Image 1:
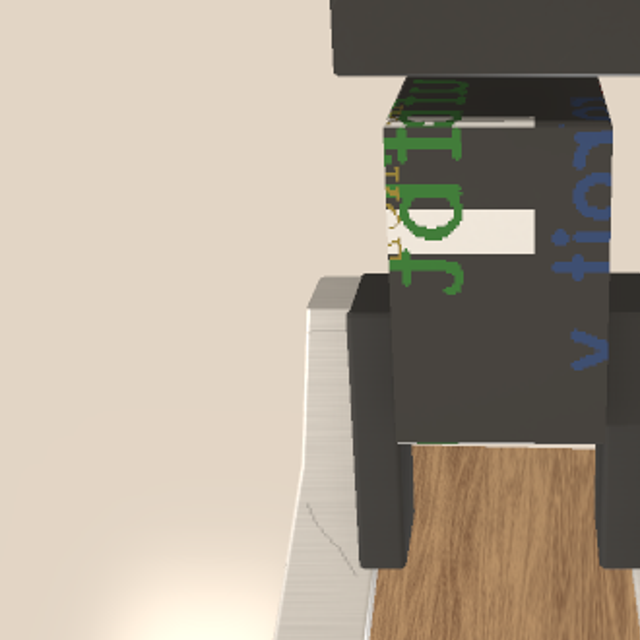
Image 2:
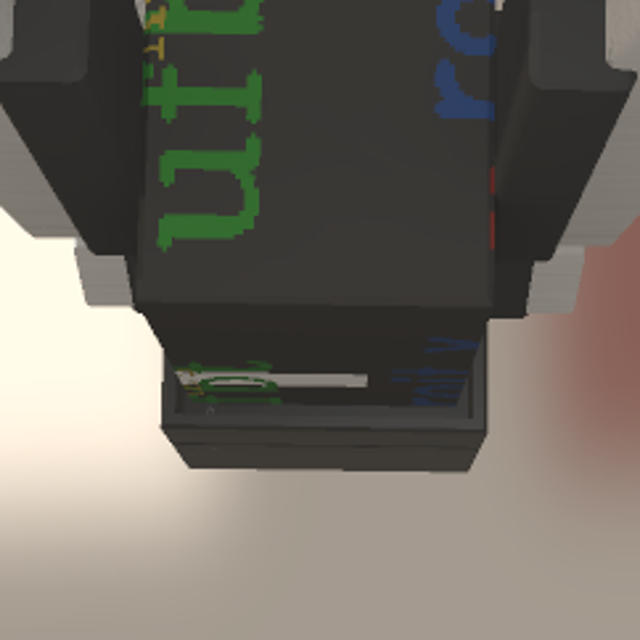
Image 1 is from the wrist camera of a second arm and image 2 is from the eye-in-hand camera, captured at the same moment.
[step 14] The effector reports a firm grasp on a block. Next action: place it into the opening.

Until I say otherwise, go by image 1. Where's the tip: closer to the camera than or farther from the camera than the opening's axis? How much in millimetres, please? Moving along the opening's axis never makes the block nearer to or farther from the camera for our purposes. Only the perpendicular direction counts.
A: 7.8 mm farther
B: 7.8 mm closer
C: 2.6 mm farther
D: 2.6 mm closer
C
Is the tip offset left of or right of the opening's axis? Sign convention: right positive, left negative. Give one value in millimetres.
0.2
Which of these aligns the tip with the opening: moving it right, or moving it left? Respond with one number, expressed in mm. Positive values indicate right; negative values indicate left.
-0.2
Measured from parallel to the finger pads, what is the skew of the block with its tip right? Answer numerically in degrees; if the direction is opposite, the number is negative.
0.0
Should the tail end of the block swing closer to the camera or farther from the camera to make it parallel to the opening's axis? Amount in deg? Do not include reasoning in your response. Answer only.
0.6° closer
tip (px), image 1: [500, 95]
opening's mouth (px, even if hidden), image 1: [498, 47]
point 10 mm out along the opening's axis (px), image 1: [498, 131]
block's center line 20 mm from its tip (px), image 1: [501, 251]
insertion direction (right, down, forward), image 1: [0.00, -0.96, -0.29]
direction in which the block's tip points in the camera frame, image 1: [0.00, -0.95, -0.30]
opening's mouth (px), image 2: [326, 271]
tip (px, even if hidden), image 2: [326, 278]
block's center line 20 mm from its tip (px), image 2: [322, 216]
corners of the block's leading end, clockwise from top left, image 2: [205, 157], [452, 160], [450, 403], [199, 399]
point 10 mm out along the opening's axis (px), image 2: [325, 242]
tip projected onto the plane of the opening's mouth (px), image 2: [327, 296]
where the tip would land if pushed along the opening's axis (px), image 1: [499, 43]
